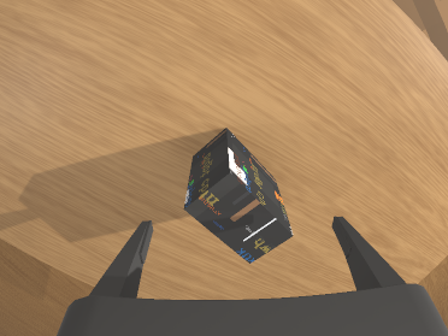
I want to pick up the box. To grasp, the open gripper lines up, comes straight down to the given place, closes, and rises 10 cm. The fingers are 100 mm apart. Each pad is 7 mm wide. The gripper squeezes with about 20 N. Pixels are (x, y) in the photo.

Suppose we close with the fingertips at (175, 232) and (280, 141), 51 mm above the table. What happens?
It's held firmly, and lifts cleanly.
